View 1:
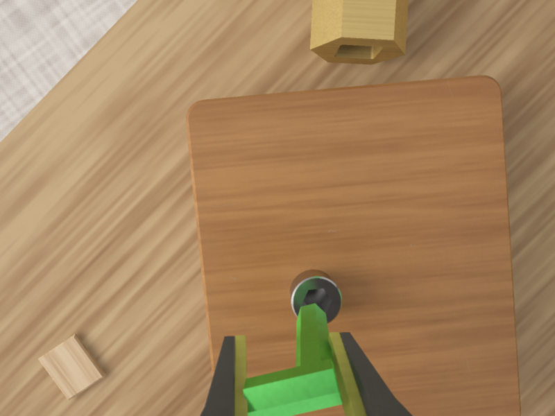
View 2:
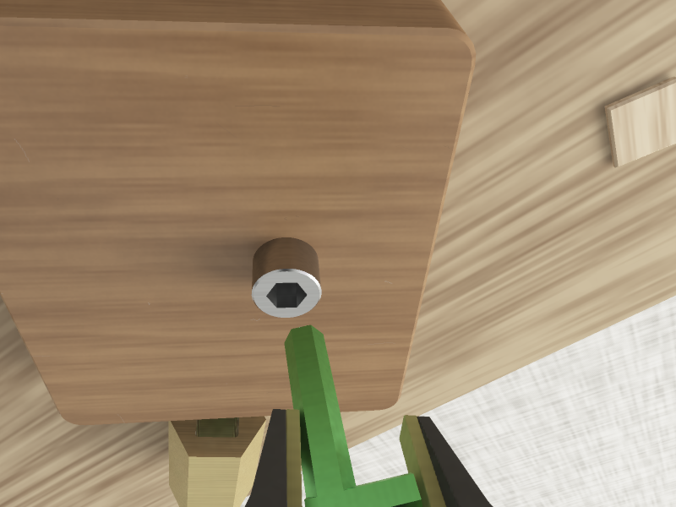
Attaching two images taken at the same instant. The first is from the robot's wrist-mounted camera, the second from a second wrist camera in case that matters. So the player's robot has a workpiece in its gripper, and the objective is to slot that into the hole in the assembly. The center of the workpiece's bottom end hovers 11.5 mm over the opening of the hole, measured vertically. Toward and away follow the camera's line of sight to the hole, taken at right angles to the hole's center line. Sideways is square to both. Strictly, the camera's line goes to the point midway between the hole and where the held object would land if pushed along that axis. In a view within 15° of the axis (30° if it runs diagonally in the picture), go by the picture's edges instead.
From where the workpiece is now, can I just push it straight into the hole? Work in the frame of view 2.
No. Tilt the workpiece's rear end 5 degrees to the left, pivoting on its tip. Turn it 10 degrees clockwise, as seen from its rear end. Move the workpiece 2.9 mm to the left. Then guide it straight in.
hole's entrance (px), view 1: [317, 301]
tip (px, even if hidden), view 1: [311, 316]
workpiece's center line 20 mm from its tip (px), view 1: [313, 349]
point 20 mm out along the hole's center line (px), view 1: [327, 325]
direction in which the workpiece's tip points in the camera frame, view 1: [0.05, -0.10, 0.99]
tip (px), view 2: [303, 336]
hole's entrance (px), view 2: [286, 295]
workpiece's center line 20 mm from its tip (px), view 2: [319, 427]
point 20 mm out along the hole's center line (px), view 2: [289, 375]
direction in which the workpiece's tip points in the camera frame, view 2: [-0.18, -0.63, 0.76]
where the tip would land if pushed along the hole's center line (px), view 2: [300, 293]
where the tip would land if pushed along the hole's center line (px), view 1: [306, 304]
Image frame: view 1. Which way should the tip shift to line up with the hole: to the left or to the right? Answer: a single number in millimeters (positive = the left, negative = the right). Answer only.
-2.9
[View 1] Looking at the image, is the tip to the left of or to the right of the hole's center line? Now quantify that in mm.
left, 2.9 mm
